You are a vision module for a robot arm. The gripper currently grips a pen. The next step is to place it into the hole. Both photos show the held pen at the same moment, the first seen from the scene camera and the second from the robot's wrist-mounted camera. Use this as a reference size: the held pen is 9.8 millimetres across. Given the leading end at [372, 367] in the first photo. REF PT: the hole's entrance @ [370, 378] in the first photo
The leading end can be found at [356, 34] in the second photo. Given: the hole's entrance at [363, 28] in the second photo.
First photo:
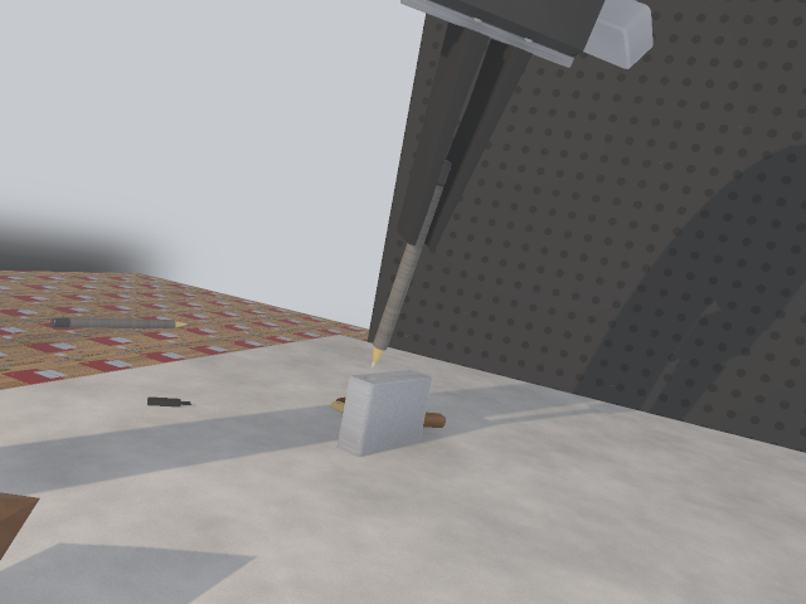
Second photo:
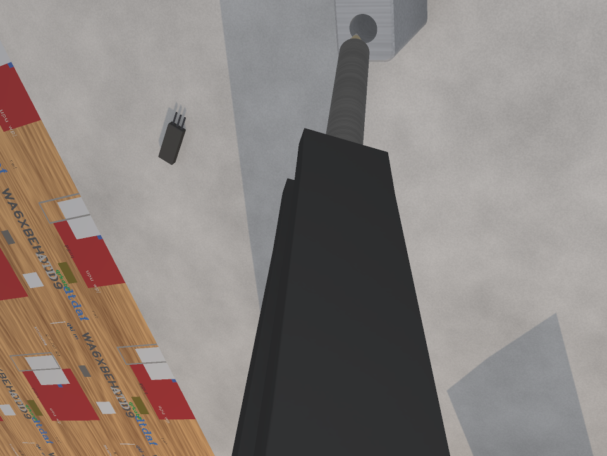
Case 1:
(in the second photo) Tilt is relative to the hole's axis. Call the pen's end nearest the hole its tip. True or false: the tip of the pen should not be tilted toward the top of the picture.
True

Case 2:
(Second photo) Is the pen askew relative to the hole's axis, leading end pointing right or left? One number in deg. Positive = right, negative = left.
-16.1

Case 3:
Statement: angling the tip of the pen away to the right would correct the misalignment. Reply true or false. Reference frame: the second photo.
true
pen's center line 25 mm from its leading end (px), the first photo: [384, 334]
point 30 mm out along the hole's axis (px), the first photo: [378, 334]
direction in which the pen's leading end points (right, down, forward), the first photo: [-0.31, 0.89, 0.34]
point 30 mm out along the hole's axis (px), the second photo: [333, 52]
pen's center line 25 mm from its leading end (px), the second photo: [353, 63]
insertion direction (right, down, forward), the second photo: [0.38, -0.48, 0.80]
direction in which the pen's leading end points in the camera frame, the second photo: [0.10, -0.58, 0.81]
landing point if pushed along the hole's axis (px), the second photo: [363, 29]
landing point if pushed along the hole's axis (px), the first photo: [370, 378]
